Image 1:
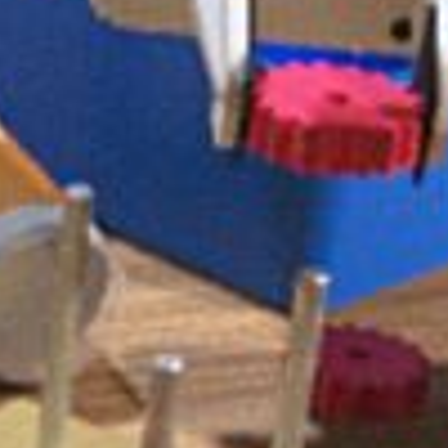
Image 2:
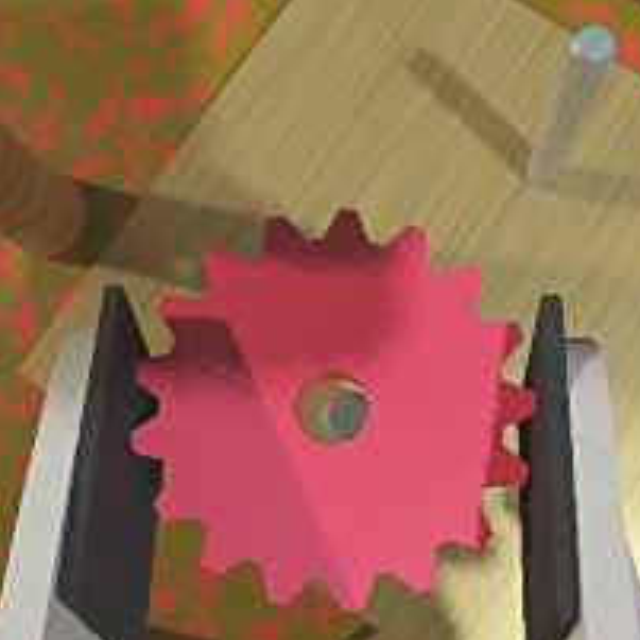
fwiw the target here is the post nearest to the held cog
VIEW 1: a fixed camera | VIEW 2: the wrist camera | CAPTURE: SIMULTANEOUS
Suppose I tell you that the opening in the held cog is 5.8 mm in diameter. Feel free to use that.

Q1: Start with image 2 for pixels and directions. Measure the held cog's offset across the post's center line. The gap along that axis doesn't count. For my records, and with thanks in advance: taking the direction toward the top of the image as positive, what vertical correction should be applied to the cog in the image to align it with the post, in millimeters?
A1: +1.0 mm
